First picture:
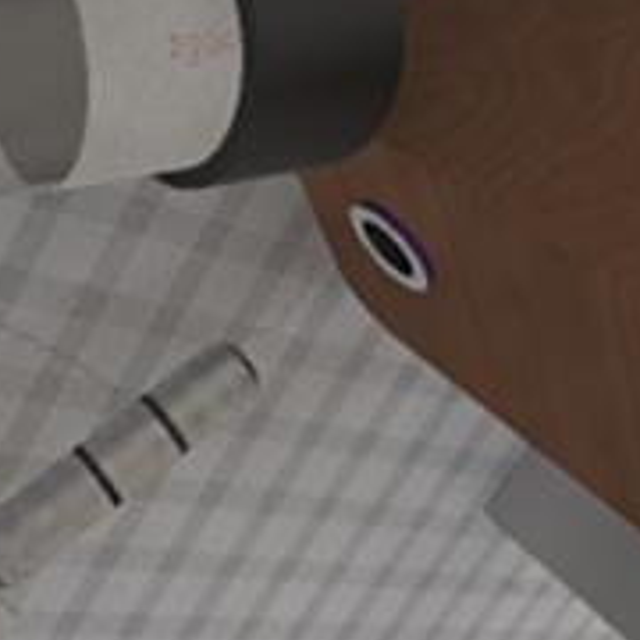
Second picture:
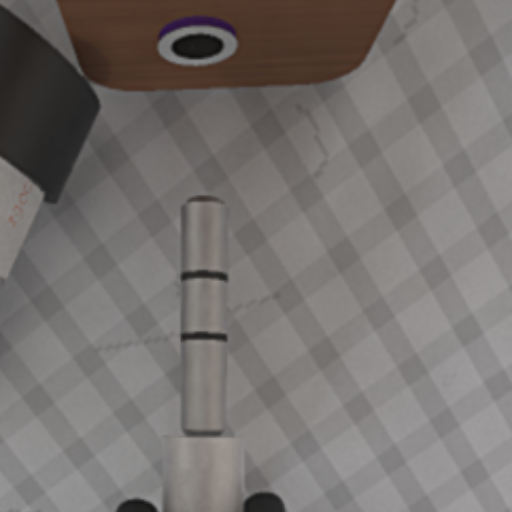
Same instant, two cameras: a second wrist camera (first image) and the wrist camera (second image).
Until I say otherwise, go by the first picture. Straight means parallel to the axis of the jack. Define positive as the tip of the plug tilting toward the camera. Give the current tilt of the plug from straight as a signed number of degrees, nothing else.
-4
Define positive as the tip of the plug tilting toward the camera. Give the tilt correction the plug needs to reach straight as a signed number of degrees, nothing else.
4
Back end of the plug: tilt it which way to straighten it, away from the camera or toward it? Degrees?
Away from the camera, 4°
